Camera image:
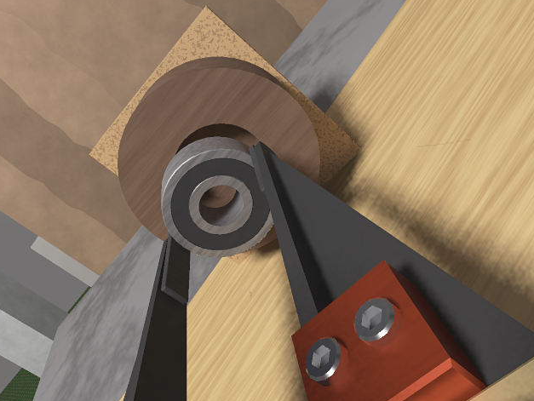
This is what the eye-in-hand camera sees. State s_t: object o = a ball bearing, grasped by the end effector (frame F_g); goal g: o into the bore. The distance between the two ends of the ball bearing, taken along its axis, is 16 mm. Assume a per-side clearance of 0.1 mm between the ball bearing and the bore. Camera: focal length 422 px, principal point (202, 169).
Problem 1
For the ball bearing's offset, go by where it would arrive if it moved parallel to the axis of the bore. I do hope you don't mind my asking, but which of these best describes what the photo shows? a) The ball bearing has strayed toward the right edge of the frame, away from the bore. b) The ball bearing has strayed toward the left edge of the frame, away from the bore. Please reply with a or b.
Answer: b
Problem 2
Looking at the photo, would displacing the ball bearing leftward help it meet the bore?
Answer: No
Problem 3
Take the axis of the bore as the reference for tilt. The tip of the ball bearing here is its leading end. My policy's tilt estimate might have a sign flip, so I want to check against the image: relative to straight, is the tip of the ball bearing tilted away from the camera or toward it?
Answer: The tip is tilted away from the camera.
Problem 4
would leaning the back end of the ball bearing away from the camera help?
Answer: yes
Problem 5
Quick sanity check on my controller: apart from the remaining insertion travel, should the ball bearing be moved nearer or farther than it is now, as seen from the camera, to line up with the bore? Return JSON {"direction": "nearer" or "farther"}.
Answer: {"direction": "farther"}
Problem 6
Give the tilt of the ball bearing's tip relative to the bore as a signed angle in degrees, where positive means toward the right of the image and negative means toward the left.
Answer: -5.7°
